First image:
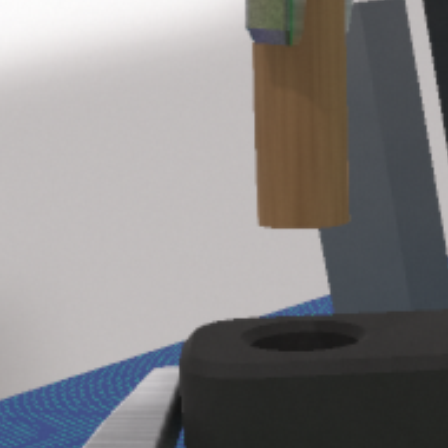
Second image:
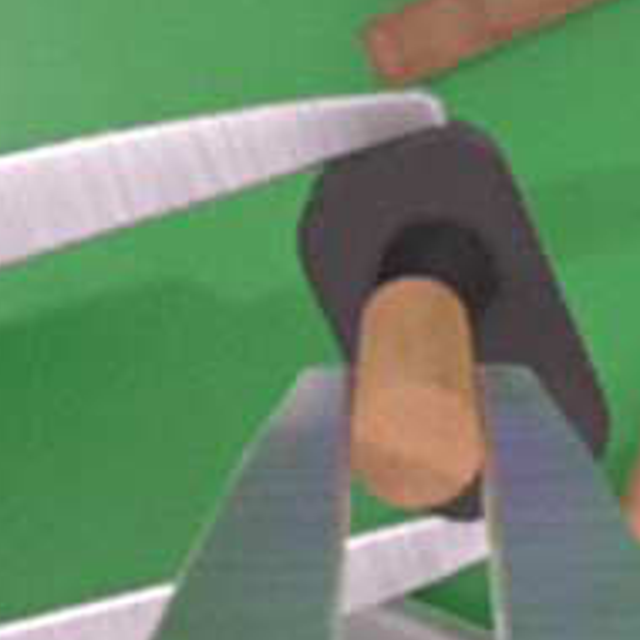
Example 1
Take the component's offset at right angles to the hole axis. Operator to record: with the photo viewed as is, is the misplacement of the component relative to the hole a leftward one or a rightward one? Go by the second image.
Leftward
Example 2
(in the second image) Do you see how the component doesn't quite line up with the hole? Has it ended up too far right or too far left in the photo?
It's ended up too far left.
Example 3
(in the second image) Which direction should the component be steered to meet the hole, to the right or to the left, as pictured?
It should be steered to the right.
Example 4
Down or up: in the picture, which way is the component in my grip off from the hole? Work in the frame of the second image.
down
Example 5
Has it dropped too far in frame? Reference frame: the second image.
Yes
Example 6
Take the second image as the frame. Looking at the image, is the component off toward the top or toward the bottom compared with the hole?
It's off toward the bottom of the image.
